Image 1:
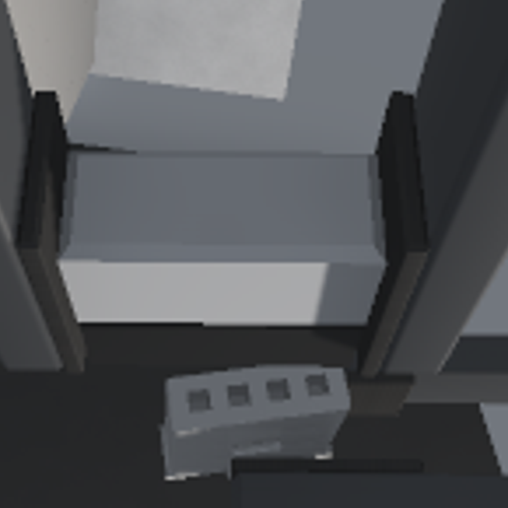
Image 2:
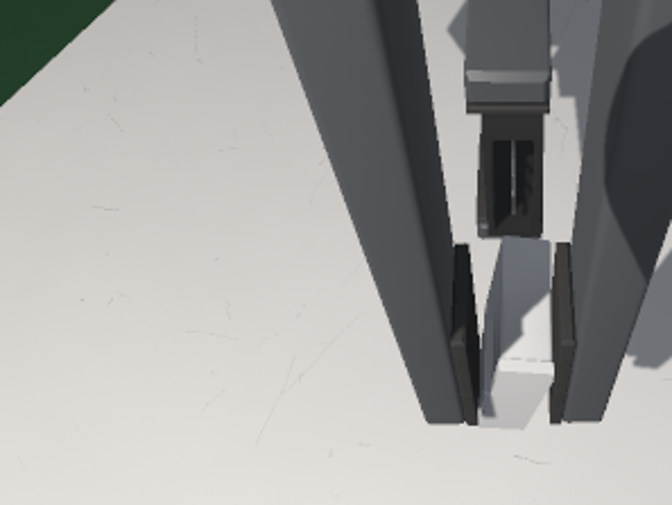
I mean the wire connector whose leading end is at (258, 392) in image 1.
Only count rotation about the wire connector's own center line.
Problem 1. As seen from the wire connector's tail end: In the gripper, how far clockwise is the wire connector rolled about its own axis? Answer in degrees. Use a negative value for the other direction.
10
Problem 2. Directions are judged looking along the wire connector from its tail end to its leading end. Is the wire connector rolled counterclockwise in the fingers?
no
